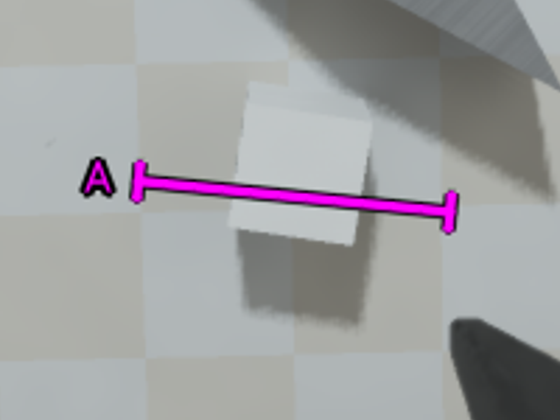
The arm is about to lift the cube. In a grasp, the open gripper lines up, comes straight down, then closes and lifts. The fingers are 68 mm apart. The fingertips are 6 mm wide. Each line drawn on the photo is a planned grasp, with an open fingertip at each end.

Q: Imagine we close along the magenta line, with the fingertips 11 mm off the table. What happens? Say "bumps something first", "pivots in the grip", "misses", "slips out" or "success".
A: success
